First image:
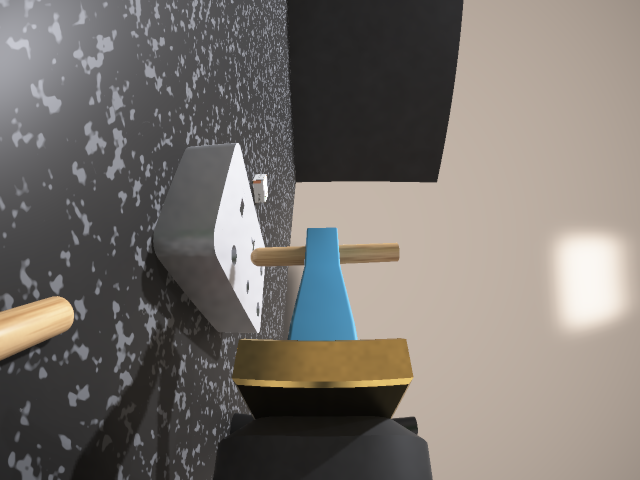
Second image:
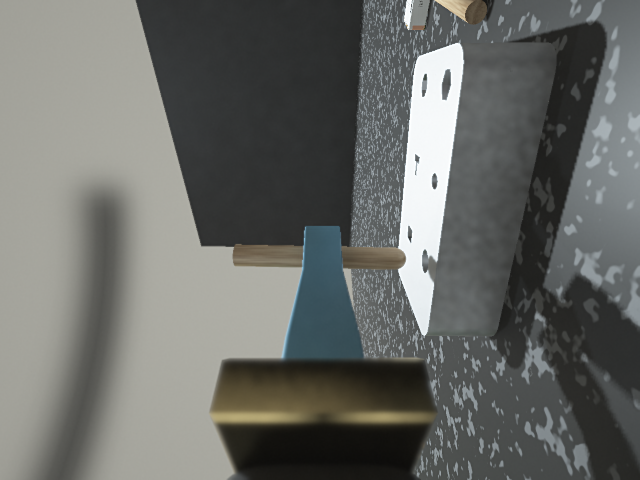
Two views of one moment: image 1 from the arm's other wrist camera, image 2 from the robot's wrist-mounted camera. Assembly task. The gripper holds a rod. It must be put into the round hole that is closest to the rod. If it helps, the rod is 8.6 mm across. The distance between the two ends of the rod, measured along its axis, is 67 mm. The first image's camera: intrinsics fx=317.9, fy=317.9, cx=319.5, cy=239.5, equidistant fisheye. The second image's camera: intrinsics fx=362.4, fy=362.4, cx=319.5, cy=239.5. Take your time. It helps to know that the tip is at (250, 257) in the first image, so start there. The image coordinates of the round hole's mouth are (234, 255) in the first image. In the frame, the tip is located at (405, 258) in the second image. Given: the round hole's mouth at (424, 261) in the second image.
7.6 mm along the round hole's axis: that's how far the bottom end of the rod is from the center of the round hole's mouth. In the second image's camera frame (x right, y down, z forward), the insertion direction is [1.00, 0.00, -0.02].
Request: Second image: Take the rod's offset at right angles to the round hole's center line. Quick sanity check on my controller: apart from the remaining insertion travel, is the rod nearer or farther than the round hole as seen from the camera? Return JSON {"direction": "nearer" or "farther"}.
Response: {"direction": "nearer"}
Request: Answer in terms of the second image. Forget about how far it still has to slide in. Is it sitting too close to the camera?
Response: Yes
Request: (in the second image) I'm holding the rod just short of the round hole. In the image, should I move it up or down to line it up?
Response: down
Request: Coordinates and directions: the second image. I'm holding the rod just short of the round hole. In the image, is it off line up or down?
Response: up
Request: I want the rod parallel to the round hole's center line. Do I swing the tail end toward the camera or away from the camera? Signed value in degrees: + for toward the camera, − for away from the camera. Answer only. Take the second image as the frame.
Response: 1.2
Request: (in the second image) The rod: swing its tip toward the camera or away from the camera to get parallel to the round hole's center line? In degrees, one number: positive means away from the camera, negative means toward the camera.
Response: 1.2
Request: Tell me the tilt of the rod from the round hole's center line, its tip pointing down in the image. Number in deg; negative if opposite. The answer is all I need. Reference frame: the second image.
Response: 0.9
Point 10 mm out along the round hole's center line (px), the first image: (255, 255)
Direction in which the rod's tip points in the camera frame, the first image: [-1.00, 0.04, -0.02]
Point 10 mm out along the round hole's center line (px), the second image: (399, 261)
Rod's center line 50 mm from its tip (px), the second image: (278, 256)
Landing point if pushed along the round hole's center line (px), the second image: (425, 259)
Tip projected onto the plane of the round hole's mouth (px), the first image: (234, 257)
